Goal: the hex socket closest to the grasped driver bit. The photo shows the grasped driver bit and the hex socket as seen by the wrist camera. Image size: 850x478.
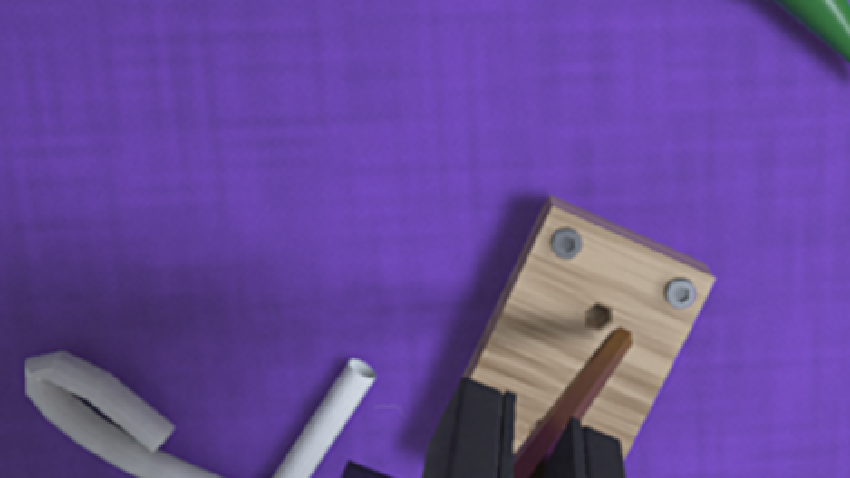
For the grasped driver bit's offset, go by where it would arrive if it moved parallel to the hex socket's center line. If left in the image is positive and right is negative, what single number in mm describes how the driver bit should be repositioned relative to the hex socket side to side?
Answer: +2.9 mm

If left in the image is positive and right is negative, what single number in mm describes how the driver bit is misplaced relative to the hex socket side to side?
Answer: -2.9 mm

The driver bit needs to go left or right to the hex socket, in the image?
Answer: Left

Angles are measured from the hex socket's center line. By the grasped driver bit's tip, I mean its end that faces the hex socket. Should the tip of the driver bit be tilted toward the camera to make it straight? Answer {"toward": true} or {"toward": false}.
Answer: {"toward": true}

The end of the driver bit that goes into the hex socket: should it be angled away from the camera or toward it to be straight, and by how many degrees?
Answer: Toward the camera, 9.8°

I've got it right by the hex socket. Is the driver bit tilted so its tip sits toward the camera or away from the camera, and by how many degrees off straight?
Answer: Tip away from the camera, 9.8°

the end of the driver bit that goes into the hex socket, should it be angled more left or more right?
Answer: left

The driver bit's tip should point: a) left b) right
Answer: a

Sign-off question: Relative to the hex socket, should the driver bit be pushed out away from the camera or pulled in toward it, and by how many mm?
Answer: In toward the camera, 3.0 mm

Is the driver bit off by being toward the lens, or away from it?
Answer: Away from the lens, 3.0 mm.

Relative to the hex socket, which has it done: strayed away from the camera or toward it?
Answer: away
